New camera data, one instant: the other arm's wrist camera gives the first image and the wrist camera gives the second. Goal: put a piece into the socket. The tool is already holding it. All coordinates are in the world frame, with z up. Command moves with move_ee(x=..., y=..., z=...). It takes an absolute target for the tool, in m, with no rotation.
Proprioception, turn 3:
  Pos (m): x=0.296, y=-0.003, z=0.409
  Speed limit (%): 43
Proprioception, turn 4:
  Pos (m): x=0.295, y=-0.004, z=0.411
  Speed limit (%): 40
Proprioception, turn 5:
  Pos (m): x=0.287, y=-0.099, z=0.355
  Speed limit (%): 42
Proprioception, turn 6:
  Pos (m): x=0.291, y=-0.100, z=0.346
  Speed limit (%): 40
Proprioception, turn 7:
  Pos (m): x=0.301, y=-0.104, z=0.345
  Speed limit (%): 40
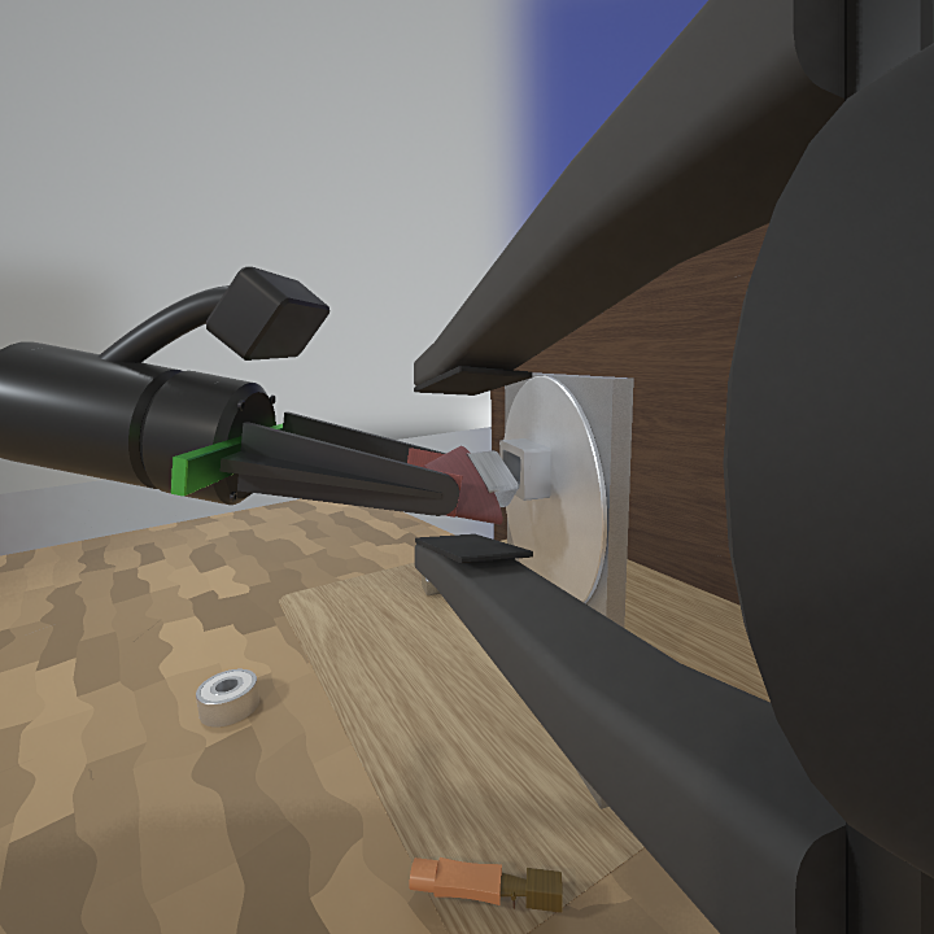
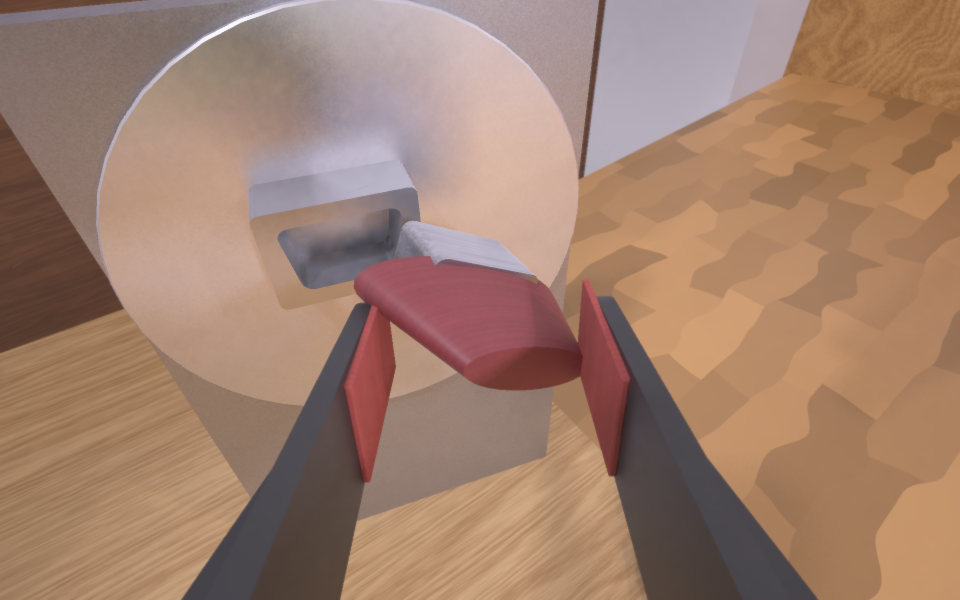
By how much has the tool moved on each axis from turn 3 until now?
x=0.005, y=-0.101, z=-0.064
